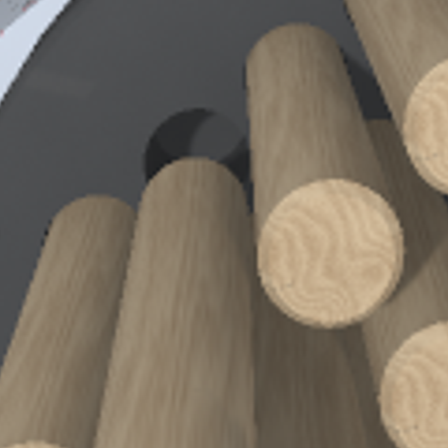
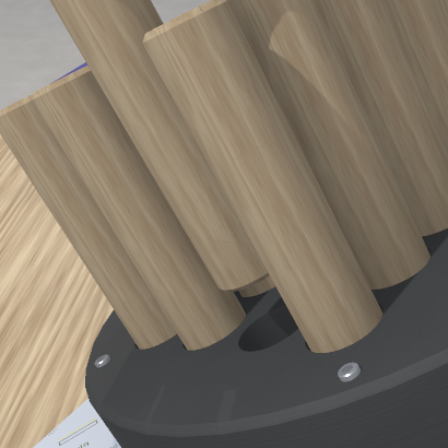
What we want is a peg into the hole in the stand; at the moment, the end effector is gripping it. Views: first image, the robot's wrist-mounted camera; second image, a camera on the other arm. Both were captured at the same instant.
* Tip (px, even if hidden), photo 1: (193, 208)
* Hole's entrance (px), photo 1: (197, 161)
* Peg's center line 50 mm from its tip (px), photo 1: (182, 352)
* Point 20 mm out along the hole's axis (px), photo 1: (194, 202)
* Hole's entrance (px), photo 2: (273, 326)
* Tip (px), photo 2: (254, 272)
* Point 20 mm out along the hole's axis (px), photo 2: (238, 264)
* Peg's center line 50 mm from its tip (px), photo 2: (156, 99)
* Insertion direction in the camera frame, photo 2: [0.42, 0.85, 0.32]
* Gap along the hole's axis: 16.3 mm
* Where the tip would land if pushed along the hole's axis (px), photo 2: (281, 322)
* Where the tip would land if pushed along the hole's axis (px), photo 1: (196, 174)

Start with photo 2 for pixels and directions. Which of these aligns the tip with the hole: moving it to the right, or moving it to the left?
Left

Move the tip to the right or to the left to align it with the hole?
Left

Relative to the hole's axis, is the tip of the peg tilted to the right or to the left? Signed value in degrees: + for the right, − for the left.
0

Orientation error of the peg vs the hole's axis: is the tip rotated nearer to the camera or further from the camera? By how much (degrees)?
0°

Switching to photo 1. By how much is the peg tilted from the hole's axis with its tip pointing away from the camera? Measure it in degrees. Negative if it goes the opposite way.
0
